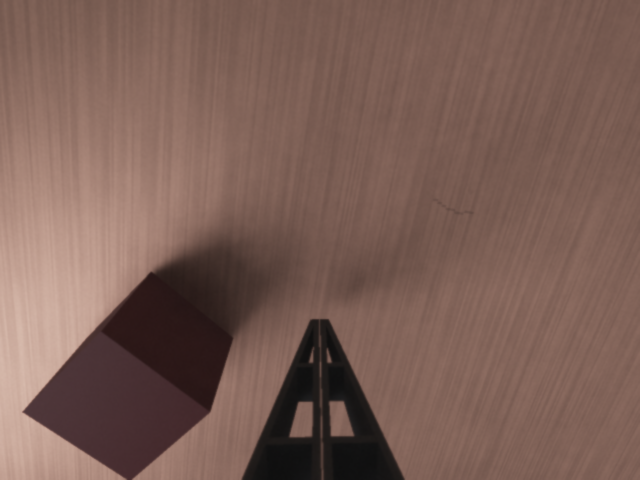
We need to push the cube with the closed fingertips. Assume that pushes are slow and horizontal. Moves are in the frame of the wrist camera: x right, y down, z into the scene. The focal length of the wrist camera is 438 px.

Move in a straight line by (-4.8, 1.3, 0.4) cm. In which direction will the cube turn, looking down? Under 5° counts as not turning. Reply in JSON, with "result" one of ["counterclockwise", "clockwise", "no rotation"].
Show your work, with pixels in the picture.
The push goes from (319, 327) to (159, 368).
In the picture, it goes mostly left.
The center of mass is at (141, 370). Projected to the push's height, it's at (149, 355).
The push's line passes below the center of mass.
Pushing left, below the center of mass, turns it clockwise.
Answer: {"result": "clockwise"}

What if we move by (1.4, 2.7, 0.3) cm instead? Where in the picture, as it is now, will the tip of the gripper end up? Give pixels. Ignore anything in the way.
(366, 417)

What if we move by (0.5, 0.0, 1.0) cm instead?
(335, 320)
